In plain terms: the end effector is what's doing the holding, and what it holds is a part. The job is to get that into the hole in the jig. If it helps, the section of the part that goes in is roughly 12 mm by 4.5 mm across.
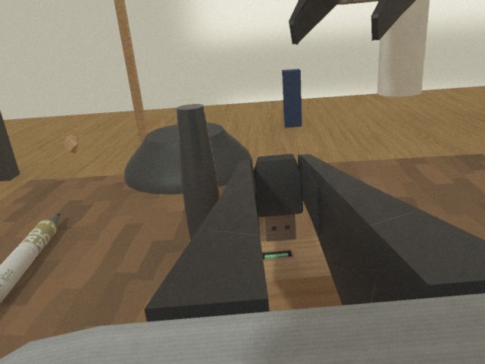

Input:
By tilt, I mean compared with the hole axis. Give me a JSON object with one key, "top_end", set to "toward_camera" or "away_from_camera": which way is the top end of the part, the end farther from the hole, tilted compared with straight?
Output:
{"top_end": "away_from_camera"}
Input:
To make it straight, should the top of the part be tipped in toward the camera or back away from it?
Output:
It should be tipped 3.3 degrees in toward the camera.
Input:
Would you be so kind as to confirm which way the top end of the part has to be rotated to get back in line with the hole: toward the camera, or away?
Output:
Toward
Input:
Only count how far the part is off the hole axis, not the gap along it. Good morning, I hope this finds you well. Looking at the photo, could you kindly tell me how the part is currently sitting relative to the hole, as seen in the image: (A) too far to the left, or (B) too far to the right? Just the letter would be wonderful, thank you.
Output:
B
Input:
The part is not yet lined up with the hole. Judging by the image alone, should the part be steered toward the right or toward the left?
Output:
Toward the left
